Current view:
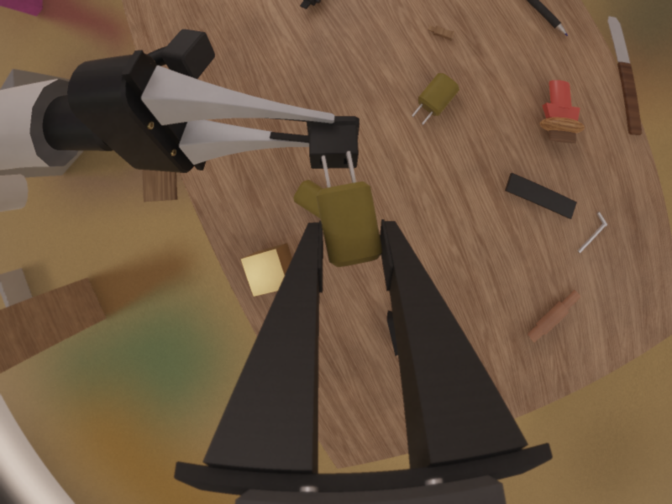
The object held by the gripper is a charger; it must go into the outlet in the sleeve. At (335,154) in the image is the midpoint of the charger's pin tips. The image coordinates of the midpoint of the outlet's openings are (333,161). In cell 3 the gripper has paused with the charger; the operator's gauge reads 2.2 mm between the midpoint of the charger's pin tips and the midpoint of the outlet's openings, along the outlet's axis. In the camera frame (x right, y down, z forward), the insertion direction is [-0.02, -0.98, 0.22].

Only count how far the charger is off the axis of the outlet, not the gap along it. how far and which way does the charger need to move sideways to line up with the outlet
0.9 mm left

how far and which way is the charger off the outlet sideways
0.9 mm right

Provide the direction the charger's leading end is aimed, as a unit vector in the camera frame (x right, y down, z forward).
[-0.19, -0.97, -0.12]

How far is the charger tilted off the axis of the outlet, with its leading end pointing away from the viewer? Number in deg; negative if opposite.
-20

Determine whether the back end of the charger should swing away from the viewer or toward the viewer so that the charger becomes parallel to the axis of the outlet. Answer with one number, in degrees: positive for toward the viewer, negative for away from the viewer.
20

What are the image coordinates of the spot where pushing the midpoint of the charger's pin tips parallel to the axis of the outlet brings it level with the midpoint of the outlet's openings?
(335,150)

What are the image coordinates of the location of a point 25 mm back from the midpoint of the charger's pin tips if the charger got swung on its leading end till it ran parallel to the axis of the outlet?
(336,200)

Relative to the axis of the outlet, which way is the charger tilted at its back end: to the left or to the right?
Right

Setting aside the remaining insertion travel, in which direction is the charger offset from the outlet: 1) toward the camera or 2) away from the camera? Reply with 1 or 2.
1

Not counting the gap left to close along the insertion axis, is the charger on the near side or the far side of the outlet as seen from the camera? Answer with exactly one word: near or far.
near
